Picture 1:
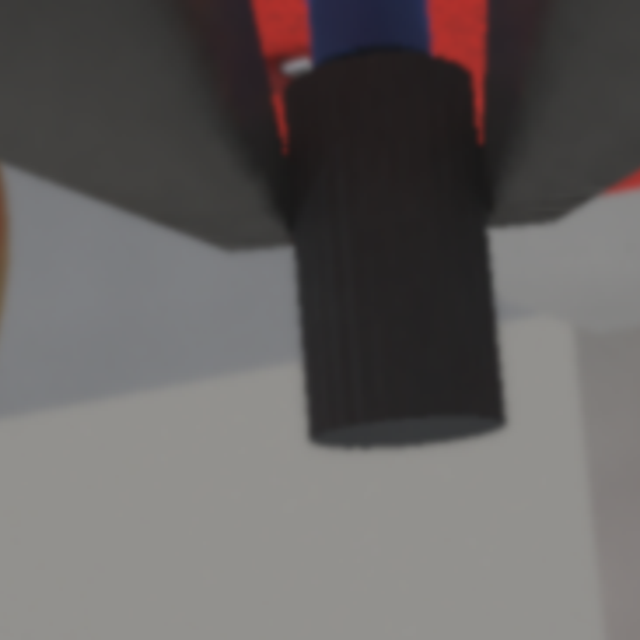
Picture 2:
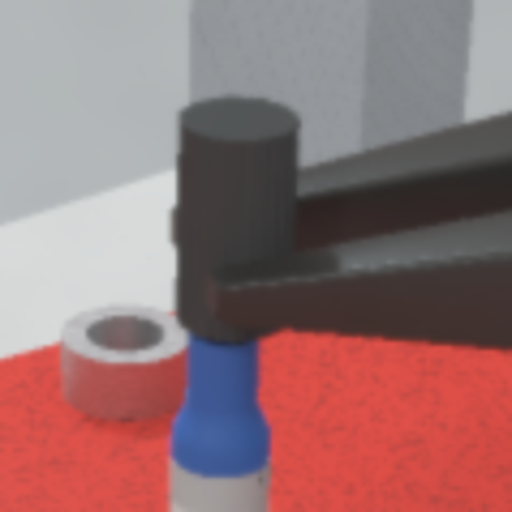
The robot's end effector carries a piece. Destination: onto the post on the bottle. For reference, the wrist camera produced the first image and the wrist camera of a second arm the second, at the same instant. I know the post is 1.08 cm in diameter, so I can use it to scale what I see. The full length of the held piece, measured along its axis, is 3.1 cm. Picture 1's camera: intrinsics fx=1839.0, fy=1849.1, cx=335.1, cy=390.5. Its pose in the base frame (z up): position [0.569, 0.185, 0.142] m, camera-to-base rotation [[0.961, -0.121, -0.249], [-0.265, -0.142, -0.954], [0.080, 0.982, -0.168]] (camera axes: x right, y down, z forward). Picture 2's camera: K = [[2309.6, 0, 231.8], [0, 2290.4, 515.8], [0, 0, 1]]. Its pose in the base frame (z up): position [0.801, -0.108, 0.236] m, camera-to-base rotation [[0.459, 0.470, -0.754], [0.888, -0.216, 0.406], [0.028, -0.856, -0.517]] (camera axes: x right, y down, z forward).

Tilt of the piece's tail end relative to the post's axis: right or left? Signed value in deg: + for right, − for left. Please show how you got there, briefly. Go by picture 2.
Leading end at (232, 316)
30 mm back along its center line: (239, 122)
If it were straight, that would be at (239, 122)
The difference has a component of 0.0 px left
At about 7.25 px/mm, that's 0.0 / 7.25 = 0.0 mm
Its tail end leans asin(0.0 / 30) = 0° that way
Answer: 0
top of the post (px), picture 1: (372, 68)
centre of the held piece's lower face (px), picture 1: (377, 86)
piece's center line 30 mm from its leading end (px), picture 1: (407, 426)
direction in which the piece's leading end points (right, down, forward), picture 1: [-0.08, -0.98, 0.17]
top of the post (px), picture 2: (224, 329)
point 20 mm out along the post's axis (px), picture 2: (228, 203)
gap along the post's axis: 2.1 mm
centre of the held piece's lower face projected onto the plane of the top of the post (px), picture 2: (232, 329)
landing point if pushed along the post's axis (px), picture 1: (375, 63)
